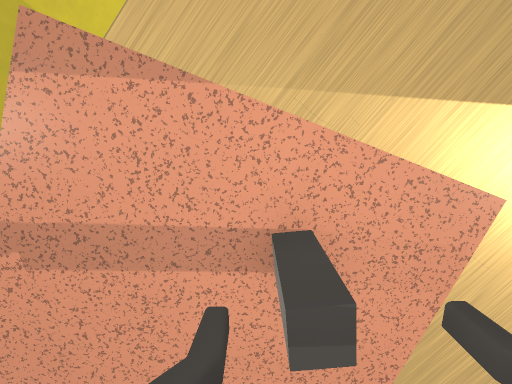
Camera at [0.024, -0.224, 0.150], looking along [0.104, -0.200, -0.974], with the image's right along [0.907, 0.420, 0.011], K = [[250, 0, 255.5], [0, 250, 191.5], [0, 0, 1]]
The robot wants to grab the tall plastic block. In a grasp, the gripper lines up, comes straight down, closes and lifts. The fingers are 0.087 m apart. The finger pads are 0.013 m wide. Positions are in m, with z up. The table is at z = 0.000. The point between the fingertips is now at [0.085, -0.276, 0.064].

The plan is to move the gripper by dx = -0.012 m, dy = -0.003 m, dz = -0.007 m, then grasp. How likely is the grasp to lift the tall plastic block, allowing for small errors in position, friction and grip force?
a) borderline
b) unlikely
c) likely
c
